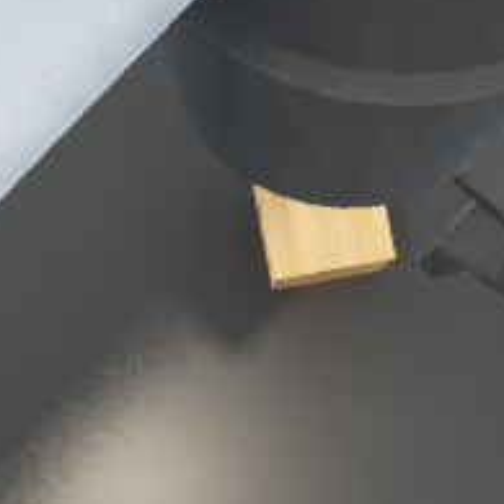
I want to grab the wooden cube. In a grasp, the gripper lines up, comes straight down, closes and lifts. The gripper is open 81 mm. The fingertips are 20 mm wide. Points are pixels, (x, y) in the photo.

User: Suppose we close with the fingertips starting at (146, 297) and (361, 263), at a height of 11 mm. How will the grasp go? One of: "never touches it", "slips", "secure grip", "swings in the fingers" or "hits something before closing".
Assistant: hits something before closing
